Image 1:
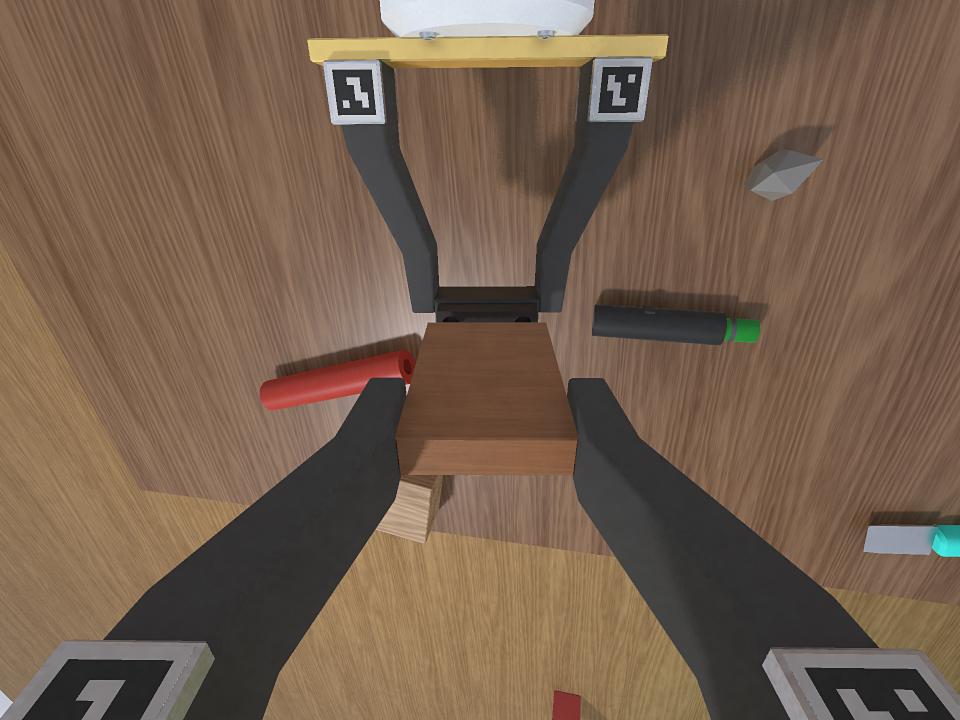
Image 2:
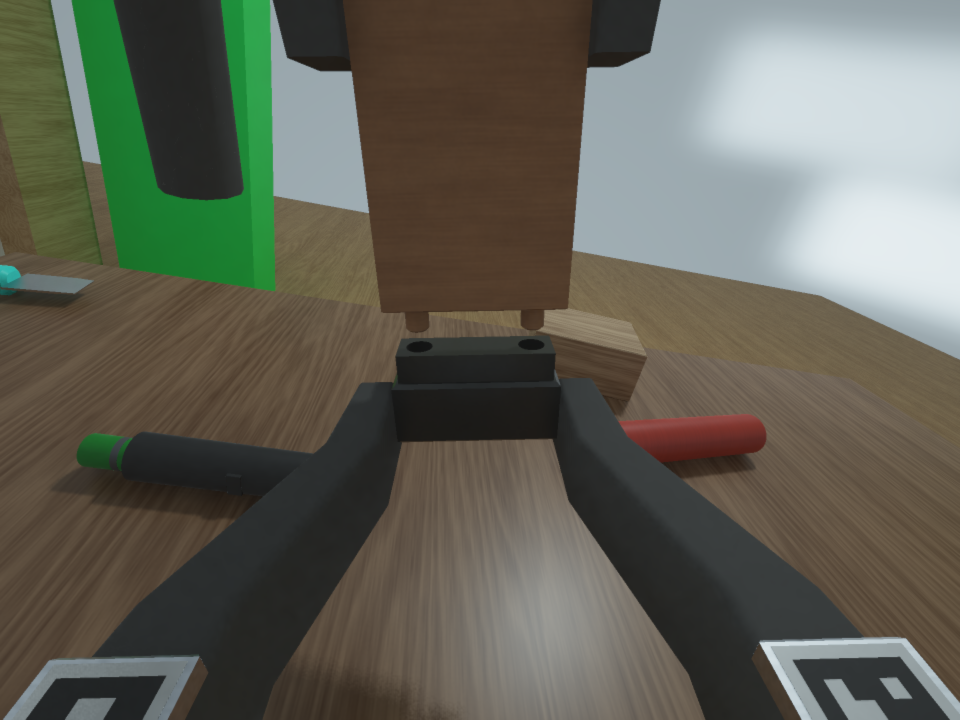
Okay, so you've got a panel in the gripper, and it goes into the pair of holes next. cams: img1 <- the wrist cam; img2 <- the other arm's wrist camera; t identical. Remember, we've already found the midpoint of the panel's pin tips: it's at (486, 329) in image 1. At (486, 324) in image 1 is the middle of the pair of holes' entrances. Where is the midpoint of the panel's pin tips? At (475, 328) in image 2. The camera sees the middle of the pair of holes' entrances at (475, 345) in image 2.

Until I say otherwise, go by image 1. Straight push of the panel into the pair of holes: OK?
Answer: Yes. It's lined up and straight, so guide it straight in.
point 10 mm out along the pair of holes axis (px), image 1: (486, 335)
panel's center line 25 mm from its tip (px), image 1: (486, 362)
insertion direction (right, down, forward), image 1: [0.01, -0.48, 0.88]
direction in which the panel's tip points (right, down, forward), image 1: [0.01, -0.48, 0.88]
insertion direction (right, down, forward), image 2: [0.01, 0.89, 0.45]
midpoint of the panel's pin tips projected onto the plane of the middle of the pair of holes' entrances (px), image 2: (475, 345)
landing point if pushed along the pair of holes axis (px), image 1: (486, 324)
